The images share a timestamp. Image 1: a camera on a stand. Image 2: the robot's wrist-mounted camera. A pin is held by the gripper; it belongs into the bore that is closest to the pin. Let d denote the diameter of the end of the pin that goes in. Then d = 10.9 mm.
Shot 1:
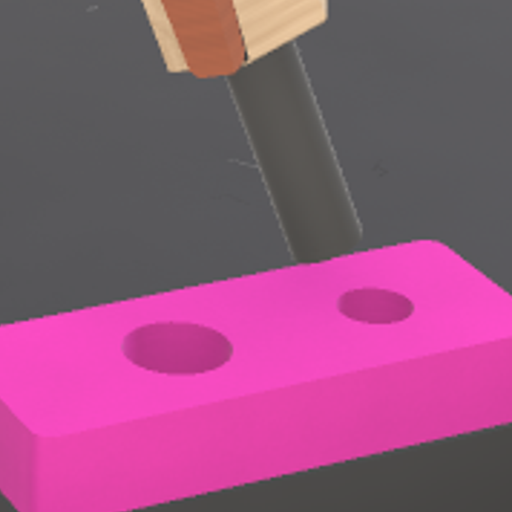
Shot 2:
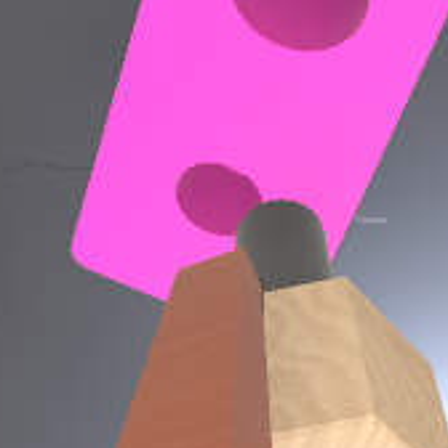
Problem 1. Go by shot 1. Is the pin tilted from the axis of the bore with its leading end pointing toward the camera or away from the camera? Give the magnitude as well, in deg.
0°
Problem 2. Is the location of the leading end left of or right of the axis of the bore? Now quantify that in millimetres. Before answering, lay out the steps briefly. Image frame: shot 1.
Leading end at [327, 244], bore at [374, 305]
Gap along the axis ≈ 6.4 mm
Pushed straight in, it lands at [324, 284]
Its miss has a component of 52.4 px left
Scale that way ≈ 6.89 px/mm
Offset = 52.4 / 6.89 = 7.6 mm
Answer: Left, 7.6 mm
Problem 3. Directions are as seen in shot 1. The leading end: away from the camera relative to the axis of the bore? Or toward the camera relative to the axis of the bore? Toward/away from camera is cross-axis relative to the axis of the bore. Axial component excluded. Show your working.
Shot 1: leading end at [327, 244], bore at [374, 305]
Shot 2: leading end at [280, 241], bore at [219, 200]
Let g be the gap along the axis, d the offset away from shot 1's camera, and s the offset to the right in shot 1
s ≈ -7.6 mm
In shot 1 it looks 8.3 mm out along the axis: 0.89 g + 0.45 d = 8.3
In shot 2 it looks 8.7 mm across the axis (right is positive): 0.87 d - 0.49 s = 8.7
Solving: g = 6.4 mm, d = 5.7 mm
Answer: Away
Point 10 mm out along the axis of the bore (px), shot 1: [380, 243]
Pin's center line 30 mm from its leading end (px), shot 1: [260, 60]
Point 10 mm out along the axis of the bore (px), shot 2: [195, 249]
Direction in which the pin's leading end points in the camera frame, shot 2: [-0.05, -0.50, 0.86]
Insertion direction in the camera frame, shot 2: [0.25, -0.67, 0.69]
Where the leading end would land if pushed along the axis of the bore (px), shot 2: [293, 208]
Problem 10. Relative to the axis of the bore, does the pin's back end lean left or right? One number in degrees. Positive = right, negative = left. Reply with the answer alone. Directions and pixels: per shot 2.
11
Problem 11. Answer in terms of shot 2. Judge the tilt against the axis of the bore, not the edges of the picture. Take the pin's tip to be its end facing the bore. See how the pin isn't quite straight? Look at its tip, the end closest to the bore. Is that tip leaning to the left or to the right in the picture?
Left
